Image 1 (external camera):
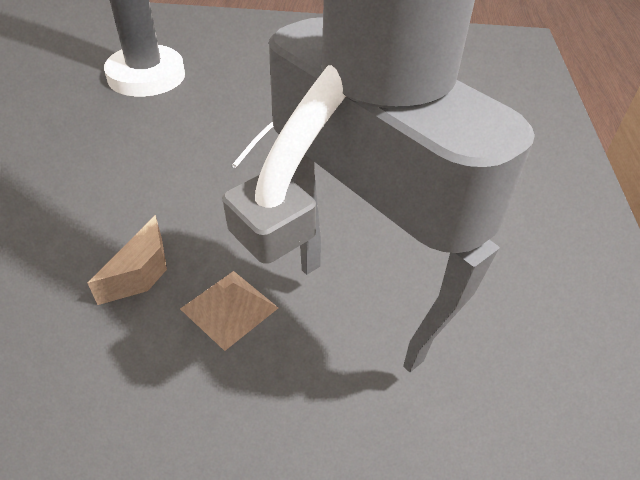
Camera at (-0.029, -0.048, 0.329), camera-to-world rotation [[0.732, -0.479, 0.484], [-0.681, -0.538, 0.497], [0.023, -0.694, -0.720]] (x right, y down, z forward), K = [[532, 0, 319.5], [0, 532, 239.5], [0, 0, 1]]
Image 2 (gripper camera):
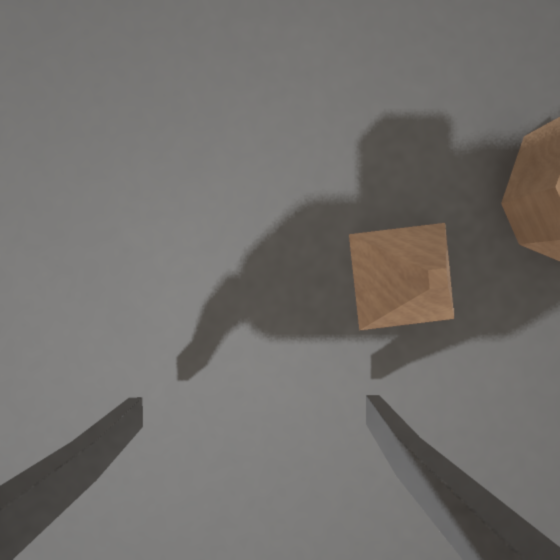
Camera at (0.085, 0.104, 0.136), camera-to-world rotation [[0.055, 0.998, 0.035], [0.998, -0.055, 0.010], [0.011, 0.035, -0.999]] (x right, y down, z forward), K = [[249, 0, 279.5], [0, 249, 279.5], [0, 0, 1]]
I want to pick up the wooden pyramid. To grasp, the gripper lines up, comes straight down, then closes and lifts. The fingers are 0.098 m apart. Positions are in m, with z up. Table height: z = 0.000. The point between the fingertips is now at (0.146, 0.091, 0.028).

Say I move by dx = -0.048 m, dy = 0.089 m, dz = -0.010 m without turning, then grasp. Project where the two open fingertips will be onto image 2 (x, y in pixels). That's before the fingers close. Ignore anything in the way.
(333, 290) and (537, 289)

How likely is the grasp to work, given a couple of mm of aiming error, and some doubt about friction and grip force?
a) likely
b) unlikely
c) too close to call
c

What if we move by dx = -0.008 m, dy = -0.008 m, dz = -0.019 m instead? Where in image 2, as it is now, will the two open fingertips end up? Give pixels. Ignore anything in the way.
(144, 377) and (336, 376)
